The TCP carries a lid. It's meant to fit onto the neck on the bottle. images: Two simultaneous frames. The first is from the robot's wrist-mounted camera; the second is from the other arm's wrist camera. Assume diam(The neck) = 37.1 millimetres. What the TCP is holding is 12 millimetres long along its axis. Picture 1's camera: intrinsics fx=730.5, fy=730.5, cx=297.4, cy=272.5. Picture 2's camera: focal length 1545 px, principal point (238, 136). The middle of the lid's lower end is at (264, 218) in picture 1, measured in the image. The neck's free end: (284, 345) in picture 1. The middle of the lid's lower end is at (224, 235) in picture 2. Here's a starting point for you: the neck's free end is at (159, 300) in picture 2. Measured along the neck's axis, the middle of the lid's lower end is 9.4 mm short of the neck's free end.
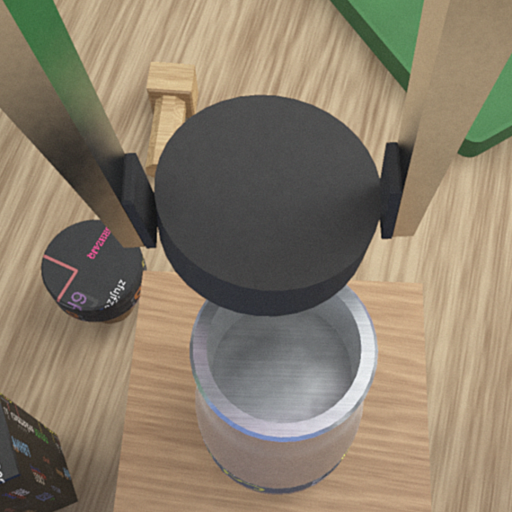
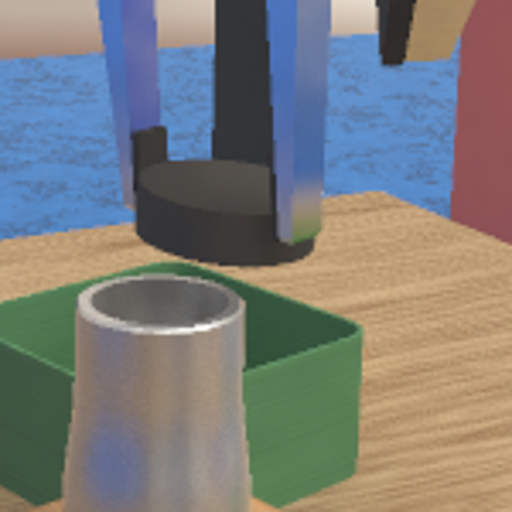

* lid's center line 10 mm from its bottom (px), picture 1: (269, 192)
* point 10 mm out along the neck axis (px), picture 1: (285, 329)
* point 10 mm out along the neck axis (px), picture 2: (160, 256)
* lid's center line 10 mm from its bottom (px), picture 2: (229, 194)
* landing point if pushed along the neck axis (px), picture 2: (223, 274)
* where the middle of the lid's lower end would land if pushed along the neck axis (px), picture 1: (264, 239)
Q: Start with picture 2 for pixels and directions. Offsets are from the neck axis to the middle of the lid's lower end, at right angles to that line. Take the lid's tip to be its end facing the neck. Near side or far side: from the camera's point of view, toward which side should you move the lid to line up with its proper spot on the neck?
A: Near side
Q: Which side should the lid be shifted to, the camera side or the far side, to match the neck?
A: The camera side, 19 mm.
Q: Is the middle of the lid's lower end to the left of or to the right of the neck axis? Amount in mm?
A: right, 14 mm
